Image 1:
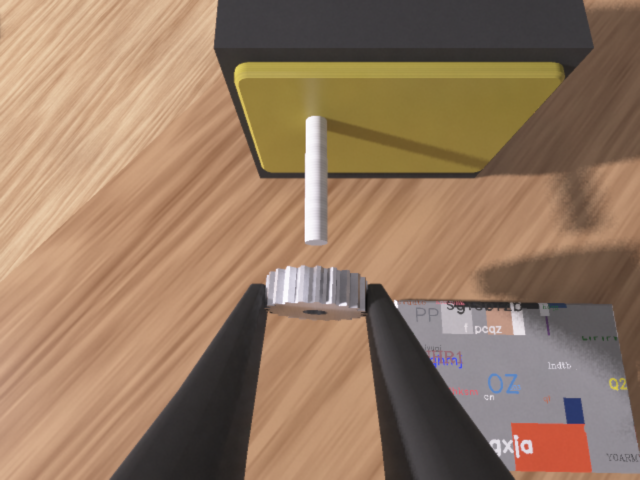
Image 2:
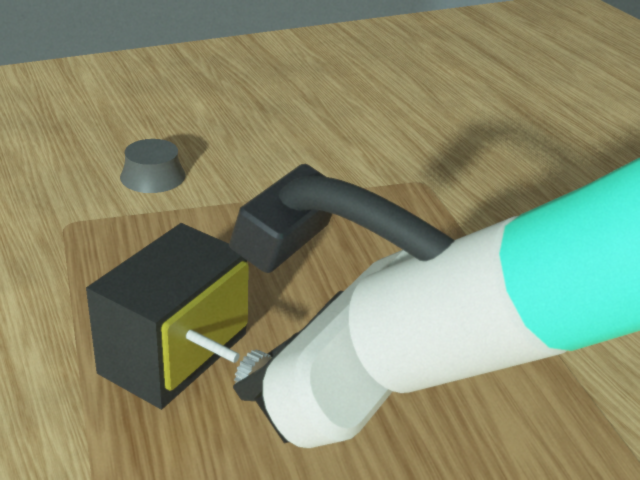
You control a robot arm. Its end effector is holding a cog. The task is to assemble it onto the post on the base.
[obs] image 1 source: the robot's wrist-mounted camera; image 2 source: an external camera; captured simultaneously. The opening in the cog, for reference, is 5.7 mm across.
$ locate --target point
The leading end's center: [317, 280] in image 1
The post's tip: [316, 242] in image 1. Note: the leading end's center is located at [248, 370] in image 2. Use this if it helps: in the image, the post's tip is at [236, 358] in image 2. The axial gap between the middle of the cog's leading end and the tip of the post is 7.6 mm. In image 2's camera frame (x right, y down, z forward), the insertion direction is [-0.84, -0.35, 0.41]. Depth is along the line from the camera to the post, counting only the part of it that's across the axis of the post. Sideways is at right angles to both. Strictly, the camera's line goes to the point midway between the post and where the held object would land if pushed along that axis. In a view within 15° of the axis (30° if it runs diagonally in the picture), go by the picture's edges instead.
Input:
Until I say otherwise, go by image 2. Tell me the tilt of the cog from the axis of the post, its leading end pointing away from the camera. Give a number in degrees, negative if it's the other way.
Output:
6

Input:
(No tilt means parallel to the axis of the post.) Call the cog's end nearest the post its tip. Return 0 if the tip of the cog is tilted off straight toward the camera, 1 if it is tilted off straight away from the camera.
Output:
1

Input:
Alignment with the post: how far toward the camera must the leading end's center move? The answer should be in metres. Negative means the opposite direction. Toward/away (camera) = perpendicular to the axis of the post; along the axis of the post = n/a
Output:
0.004

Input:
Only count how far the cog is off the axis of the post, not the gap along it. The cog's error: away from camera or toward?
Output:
Away from the camera.

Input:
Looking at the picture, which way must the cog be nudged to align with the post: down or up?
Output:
Up

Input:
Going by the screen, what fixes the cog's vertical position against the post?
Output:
Bring it higher
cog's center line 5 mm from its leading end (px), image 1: [315, 302]
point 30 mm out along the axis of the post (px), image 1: [315, 388]
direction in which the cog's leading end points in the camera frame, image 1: [0.05, -0.93, 0.35]
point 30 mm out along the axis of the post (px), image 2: [286, 383]
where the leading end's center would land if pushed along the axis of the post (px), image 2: [236, 364]
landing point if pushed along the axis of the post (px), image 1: [317, 247]
